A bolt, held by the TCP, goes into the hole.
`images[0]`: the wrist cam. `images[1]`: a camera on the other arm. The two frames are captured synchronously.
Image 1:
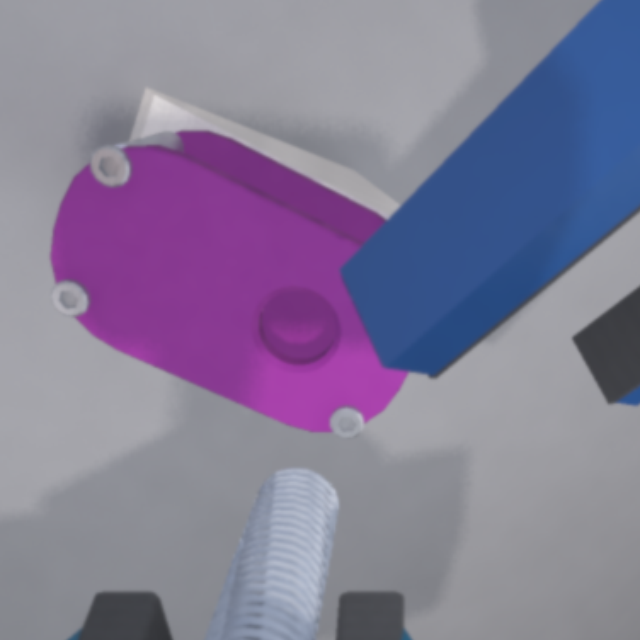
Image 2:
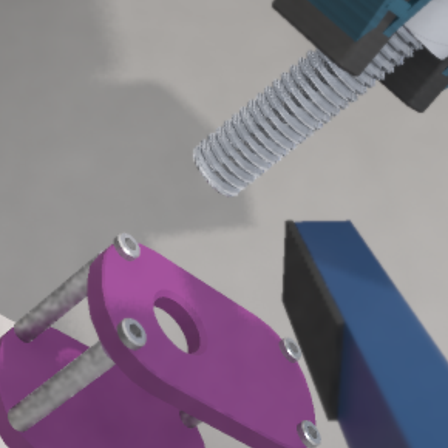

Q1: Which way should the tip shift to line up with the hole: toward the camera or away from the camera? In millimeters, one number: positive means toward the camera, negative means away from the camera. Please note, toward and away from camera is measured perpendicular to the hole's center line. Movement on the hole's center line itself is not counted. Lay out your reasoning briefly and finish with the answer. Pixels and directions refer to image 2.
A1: Image 2: tip at [213, 172], hole at [180, 322]
Image 1: tip at [298, 501], hole at [296, 330]
Let g be the gap along the axis, d the offset away from image 2's camera, and s the offset downward in image 2
s ≈ -17.9 mm
In image 2 it looks 21.0 mm out along the axis: 0.87 g + 0.49 d + 0.03 s = 21.0
In image 1 it looks 9.6 mm across the axis (right is positive): -0.62 d - 0.78 s = 9.6
Solving: g = 20.8 mm, d = 7.0 mm
=> 7.0
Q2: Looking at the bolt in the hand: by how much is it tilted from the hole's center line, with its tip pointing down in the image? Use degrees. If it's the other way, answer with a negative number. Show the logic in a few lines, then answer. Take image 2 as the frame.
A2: Tip at [213, 172]
20 mm back along its center line: [297, 104]
If it were straight, that would be at [296, 103]
The difference has a component of 0.6 px down in the image
At about 5.78 px/mm, that's 0.6 / 5.78 = 0.1 mm
Its tail end leans asin(0.1 / 20) = 0° that way
=> 0
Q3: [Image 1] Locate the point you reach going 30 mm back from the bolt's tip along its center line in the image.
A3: [262, 635]
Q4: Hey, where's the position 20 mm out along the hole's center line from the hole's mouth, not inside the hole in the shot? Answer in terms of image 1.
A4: [277, 375]
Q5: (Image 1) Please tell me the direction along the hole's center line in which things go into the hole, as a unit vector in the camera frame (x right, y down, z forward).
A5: [0.00, -0.45, 0.89]
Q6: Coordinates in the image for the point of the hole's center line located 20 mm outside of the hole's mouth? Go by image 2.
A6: [260, 263]
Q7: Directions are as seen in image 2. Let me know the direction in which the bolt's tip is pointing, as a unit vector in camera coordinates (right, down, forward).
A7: [-0.69, 0.56, 0.46]
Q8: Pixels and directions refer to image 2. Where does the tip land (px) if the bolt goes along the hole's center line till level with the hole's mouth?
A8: [136, 236]
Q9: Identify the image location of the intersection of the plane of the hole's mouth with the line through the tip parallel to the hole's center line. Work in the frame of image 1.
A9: [313, 440]
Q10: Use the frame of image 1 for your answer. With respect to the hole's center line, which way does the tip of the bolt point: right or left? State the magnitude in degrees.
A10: 0°
